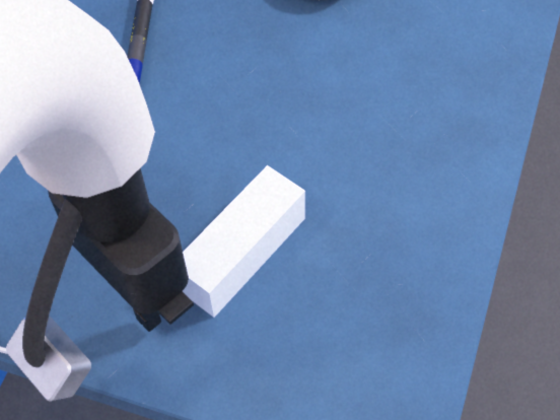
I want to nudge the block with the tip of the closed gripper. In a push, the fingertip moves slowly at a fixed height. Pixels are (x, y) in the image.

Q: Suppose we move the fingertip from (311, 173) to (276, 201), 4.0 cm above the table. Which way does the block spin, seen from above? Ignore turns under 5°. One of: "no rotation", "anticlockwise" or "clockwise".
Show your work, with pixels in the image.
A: In the image, it goes mostly left.
The center of mass is at (241, 240). Projected to the push's height, it's at (239, 230).
The push's line passes through the center of mass.
Pushing left, through the center of mass, slides it with almost no turn.
Answer: no rotation
